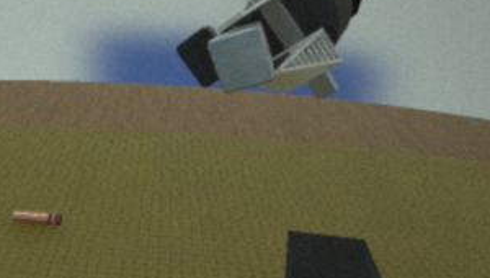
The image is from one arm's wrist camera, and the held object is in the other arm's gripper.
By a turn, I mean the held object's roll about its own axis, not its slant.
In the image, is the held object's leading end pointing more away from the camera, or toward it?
toward
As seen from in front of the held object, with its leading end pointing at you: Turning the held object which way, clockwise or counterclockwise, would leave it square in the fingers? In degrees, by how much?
17° counterclockwise
